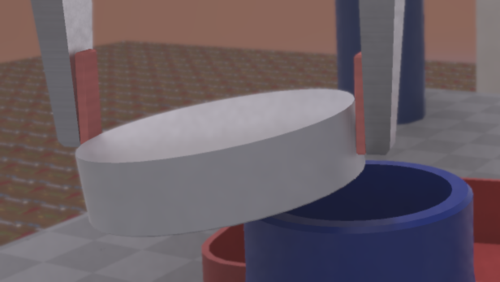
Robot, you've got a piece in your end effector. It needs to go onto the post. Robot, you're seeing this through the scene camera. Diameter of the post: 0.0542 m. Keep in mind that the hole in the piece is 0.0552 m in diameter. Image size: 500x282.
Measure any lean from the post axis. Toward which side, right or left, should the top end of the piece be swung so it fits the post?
right
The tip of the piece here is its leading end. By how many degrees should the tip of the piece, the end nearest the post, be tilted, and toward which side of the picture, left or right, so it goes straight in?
8° to the left
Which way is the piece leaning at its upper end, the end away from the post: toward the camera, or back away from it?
Back away from it
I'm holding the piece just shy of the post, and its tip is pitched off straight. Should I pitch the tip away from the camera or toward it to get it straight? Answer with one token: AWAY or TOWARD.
AWAY
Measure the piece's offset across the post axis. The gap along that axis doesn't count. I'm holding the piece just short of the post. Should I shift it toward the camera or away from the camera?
I should shift it away from the camera.
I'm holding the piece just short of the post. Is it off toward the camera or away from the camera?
It's off toward the camera.
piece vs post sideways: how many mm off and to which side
28.8 mm, left
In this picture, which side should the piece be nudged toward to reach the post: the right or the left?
It should be nudged toward the right.
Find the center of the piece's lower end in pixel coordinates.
(231, 186)
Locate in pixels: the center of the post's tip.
(358, 189)
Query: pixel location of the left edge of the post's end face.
(247, 195)
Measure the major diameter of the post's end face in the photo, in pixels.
221 px
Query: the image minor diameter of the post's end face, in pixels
66 px
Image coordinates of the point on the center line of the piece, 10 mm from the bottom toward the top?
(222, 143)
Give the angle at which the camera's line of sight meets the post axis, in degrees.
73°
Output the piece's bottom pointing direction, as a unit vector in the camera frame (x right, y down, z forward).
[0.16, 0.98, 0.13]
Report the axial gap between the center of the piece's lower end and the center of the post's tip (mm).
5.6 mm
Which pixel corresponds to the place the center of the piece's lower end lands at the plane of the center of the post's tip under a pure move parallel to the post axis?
(232, 211)
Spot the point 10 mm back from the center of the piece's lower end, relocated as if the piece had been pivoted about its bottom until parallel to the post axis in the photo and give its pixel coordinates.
(229, 142)
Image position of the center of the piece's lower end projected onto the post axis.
(358, 166)
